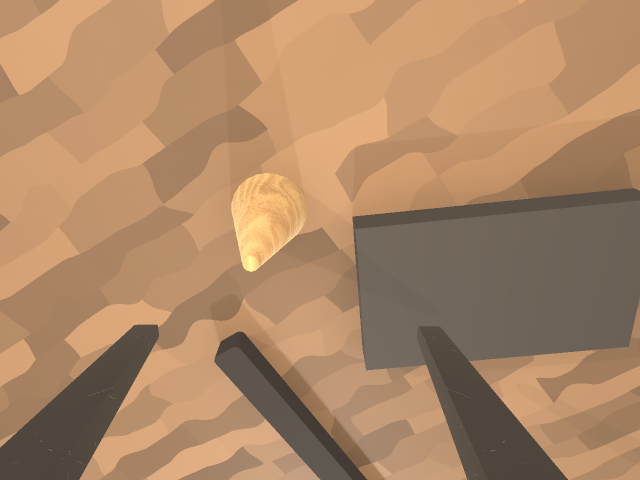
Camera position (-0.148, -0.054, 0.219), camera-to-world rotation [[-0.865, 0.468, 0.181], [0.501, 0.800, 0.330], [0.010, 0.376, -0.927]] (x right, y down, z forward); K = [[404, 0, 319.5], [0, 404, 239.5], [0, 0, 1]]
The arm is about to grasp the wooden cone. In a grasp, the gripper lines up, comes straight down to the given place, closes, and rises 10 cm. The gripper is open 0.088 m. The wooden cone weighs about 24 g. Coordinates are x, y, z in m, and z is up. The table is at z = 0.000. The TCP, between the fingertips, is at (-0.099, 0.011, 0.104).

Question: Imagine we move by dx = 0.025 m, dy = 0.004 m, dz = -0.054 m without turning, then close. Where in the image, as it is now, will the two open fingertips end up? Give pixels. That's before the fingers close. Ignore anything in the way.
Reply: (163, 293) and (348, 294)

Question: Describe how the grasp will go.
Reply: The fingers miss it, and close on air.
